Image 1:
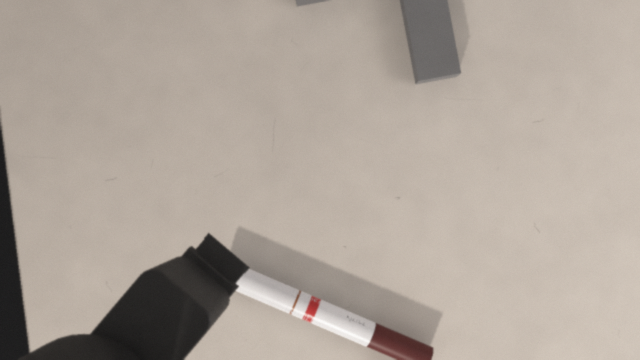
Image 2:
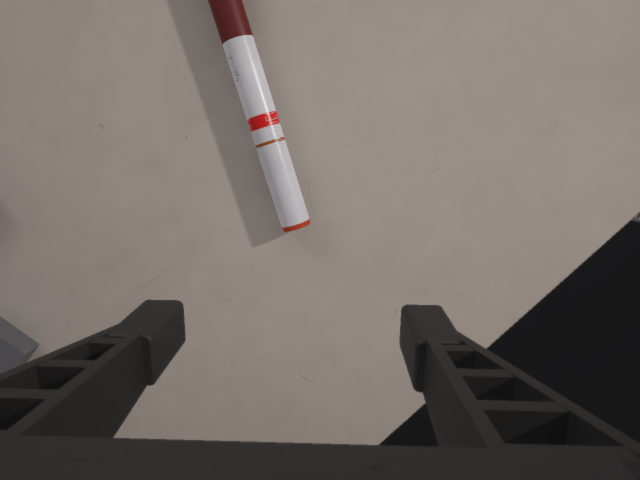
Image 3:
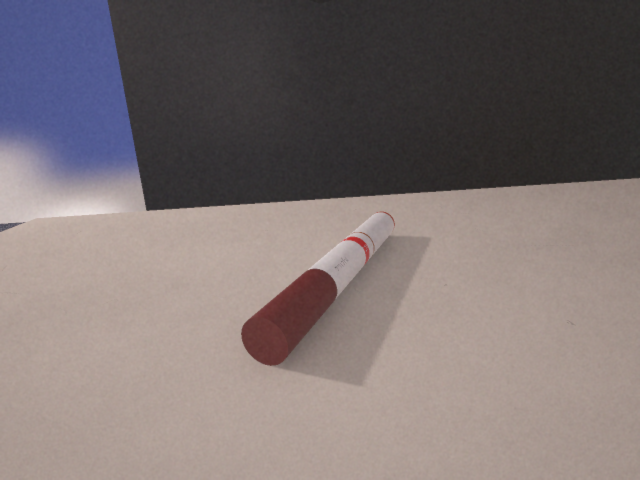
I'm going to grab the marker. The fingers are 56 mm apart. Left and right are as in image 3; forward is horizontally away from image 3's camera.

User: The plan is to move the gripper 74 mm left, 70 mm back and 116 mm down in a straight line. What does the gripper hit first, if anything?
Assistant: Nothing
